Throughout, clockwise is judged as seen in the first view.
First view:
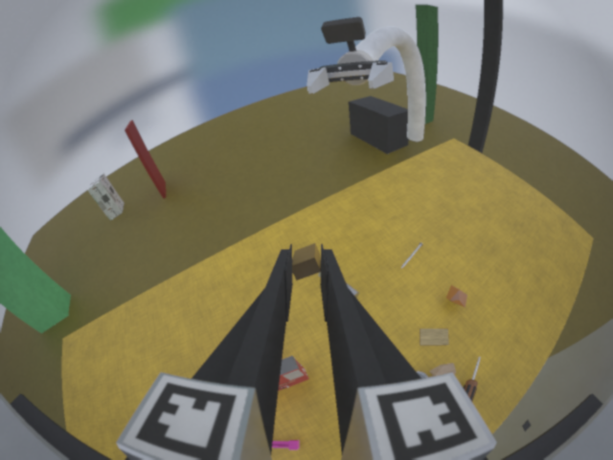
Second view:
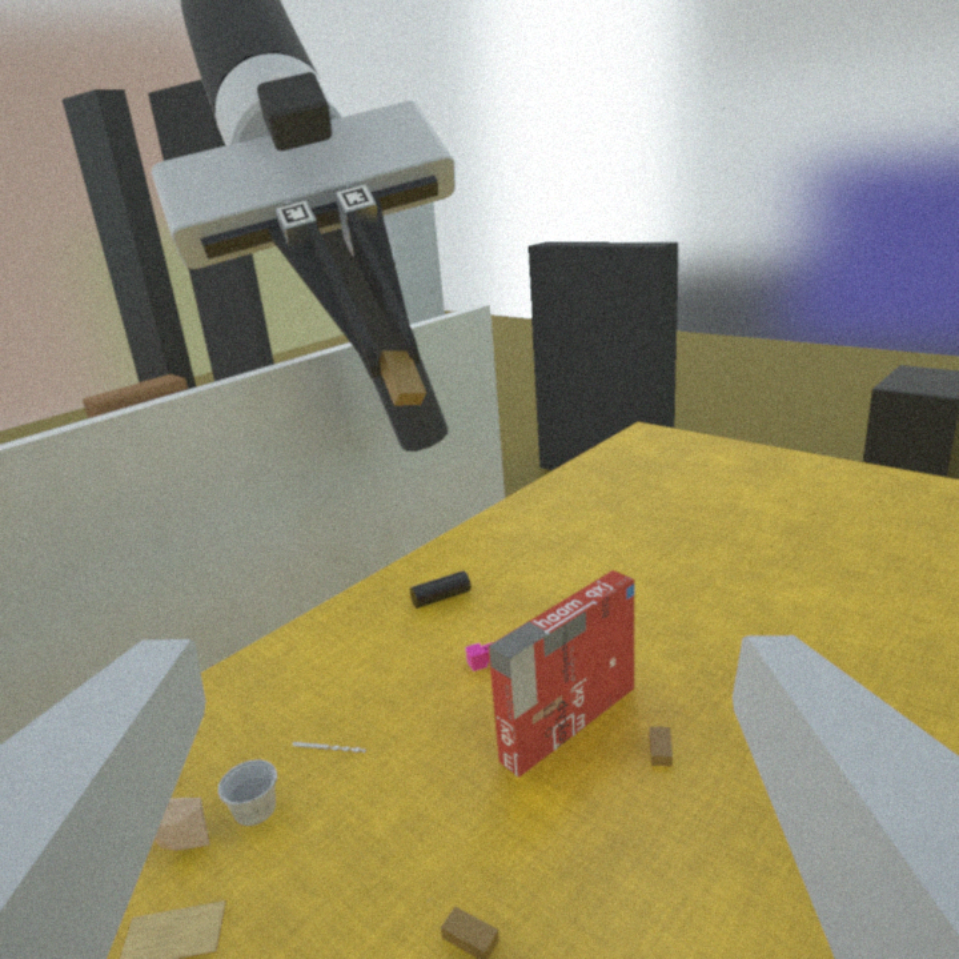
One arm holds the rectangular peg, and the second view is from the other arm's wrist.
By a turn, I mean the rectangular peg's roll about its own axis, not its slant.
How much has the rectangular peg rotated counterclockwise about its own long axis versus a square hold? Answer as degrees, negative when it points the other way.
23
